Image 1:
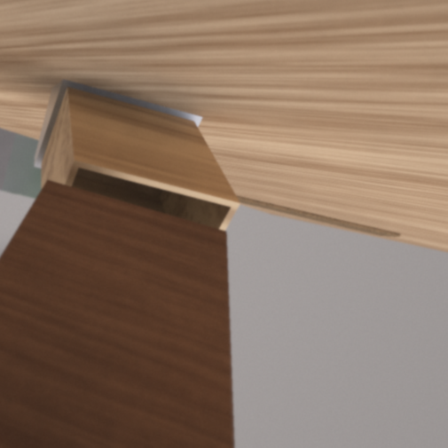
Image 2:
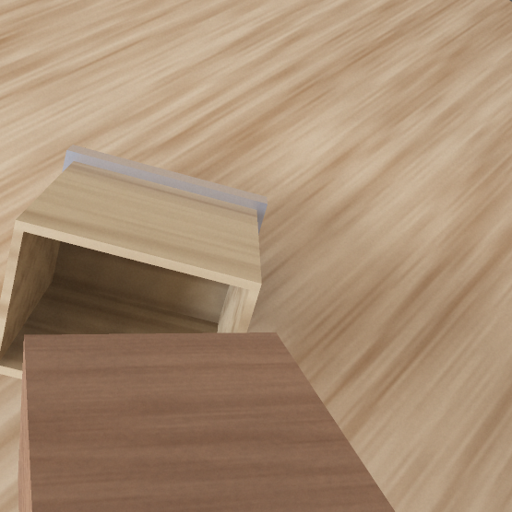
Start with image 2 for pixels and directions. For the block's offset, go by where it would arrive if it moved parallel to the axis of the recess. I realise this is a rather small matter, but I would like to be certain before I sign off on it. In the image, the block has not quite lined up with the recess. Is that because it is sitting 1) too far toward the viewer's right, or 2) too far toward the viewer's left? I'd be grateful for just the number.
1
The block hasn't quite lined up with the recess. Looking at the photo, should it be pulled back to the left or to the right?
It should be pulled back to the left.
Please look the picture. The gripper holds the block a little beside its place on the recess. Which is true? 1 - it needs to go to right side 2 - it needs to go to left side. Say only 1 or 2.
2
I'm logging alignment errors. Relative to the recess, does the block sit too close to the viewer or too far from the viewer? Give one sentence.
It sits too far from the viewer.
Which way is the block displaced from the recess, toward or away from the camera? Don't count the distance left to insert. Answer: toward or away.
away
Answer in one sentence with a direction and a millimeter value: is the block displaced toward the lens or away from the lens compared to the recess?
It is displaced 2.9 mm away from the lens.
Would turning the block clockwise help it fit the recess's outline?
Yes.
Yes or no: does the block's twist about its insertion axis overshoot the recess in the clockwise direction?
No
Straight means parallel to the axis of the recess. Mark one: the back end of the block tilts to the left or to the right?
right
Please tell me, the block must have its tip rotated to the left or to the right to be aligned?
To the right.
